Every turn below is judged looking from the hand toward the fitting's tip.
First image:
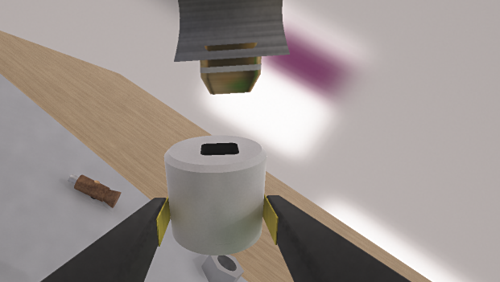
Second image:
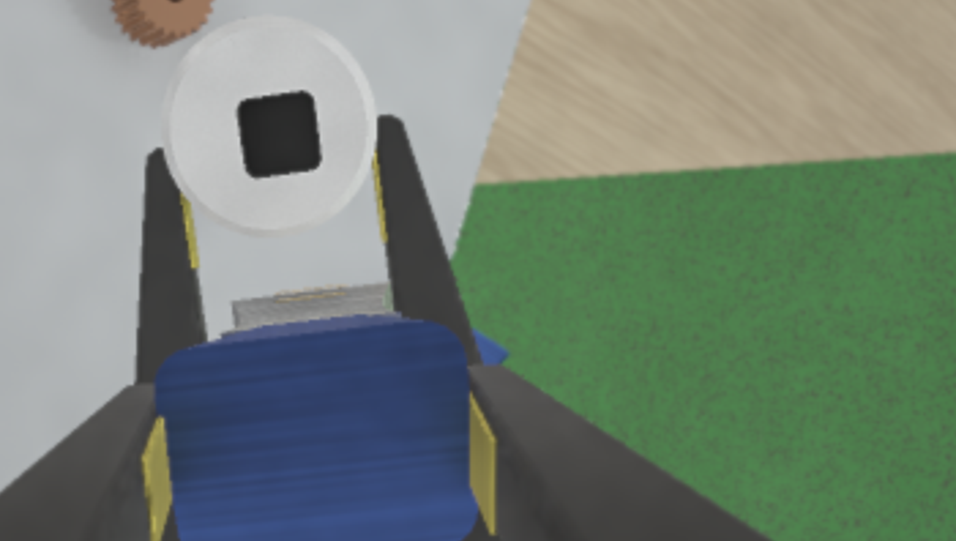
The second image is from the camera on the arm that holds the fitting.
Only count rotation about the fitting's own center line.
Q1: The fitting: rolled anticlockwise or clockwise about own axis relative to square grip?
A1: anticlockwise
